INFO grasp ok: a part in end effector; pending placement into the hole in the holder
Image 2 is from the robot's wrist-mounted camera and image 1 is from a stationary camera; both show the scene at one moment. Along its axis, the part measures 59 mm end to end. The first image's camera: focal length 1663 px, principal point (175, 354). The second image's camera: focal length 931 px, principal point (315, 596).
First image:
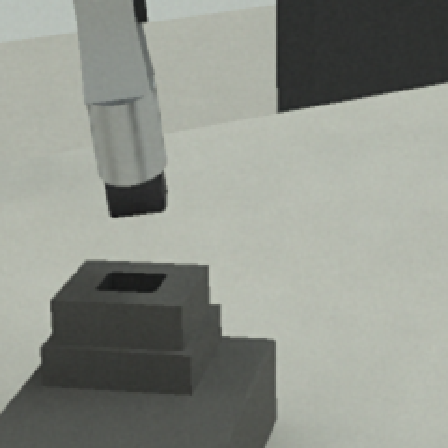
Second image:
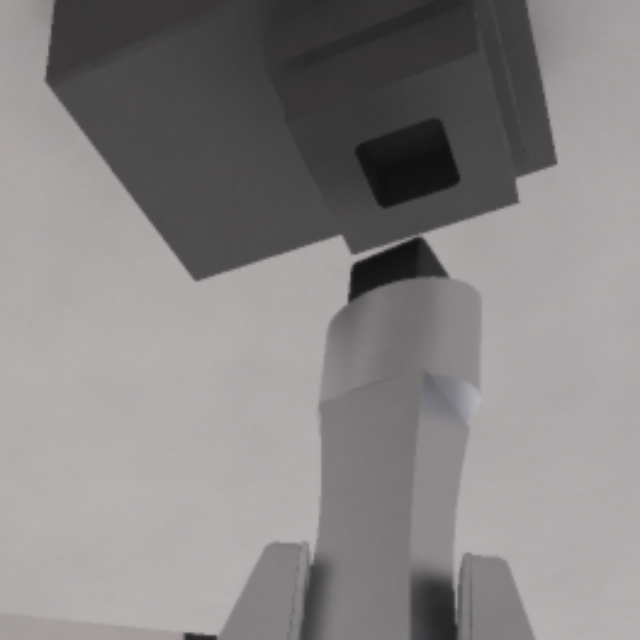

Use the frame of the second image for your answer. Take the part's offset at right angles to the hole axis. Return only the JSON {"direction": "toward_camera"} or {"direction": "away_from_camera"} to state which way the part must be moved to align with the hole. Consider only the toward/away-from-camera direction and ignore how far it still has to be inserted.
{"direction": "toward_camera"}
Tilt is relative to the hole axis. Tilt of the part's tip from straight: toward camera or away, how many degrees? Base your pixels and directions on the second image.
Away, 4°
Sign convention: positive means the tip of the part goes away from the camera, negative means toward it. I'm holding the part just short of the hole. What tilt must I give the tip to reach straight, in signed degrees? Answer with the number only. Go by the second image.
-4
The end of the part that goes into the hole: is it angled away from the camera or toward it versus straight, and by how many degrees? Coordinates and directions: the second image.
Away from the camera, 4°
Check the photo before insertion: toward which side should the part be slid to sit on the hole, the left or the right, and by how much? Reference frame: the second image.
The right, 2 mm
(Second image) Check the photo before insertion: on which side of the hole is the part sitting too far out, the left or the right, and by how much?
The left, 2 mm
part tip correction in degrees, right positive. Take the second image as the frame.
-7
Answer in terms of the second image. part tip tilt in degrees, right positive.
7
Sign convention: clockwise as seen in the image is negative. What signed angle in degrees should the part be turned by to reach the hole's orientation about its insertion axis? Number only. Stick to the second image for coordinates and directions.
-11
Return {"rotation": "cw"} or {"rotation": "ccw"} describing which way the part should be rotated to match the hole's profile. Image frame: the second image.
{"rotation": "cw"}
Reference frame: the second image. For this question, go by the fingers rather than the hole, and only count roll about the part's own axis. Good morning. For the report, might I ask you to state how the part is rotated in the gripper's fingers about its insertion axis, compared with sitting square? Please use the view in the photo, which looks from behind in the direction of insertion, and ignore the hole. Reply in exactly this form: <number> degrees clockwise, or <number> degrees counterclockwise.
31 degrees counterclockwise
